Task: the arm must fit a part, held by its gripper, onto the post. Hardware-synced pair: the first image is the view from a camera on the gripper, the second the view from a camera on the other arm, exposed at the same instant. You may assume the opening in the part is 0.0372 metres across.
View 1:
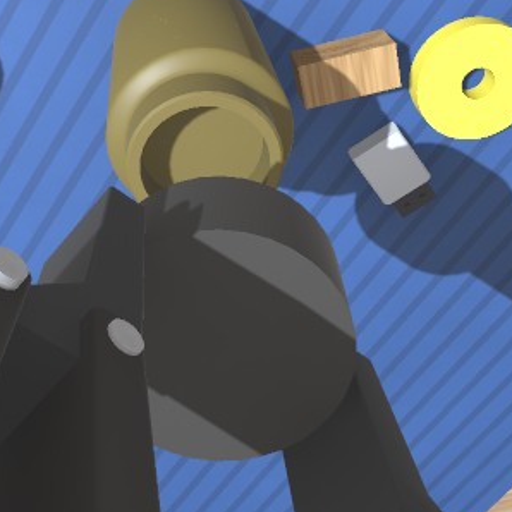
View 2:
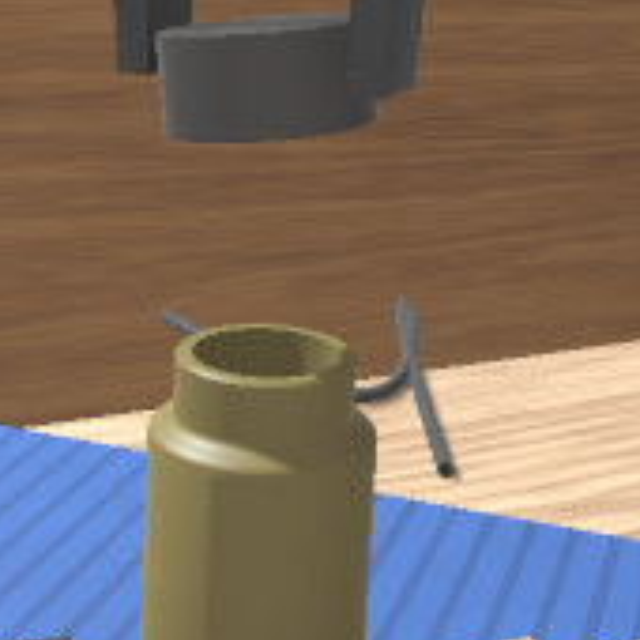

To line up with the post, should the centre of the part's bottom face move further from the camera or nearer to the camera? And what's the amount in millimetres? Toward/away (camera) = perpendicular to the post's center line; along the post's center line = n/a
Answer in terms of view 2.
0.1 mm further
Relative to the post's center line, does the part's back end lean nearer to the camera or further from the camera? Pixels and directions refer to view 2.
further
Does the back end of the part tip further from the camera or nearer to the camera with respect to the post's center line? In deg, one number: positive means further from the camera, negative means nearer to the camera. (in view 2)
+3
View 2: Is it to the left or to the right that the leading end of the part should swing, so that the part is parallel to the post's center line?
left
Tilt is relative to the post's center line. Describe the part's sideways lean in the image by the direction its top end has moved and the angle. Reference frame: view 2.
Left, 7°
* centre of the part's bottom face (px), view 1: (219, 284)
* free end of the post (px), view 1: (205, 166)
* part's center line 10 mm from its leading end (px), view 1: (218, 316)
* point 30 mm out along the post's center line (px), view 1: (216, 236)
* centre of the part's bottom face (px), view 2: (271, 126)
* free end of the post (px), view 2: (266, 351)
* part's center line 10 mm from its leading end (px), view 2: (267, 74)
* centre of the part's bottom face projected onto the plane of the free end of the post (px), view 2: (261, 351)
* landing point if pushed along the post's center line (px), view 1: (200, 166)
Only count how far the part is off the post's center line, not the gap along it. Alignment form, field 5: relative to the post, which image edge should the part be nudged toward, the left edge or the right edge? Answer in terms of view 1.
Right edge
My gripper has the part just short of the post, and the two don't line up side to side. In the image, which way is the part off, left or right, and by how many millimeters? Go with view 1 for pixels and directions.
Left, 1.0 mm
